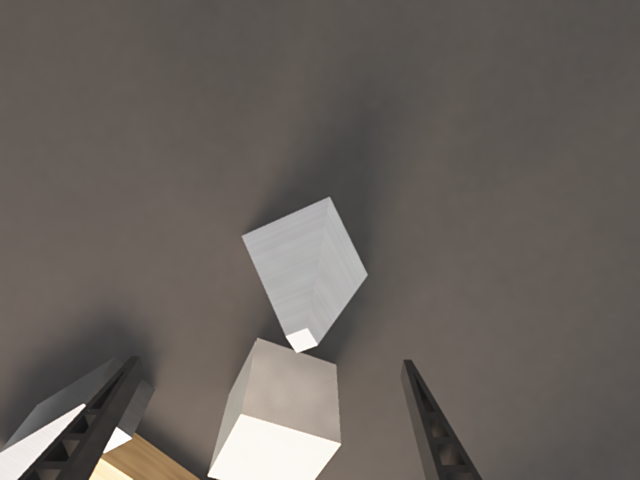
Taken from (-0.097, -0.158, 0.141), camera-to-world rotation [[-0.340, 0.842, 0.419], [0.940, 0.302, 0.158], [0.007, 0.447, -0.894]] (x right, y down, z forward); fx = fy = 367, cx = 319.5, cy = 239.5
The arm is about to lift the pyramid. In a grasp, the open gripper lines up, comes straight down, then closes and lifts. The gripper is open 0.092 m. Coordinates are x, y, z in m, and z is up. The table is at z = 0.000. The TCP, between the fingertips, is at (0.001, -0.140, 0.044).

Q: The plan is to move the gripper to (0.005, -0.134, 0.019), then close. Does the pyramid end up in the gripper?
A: No
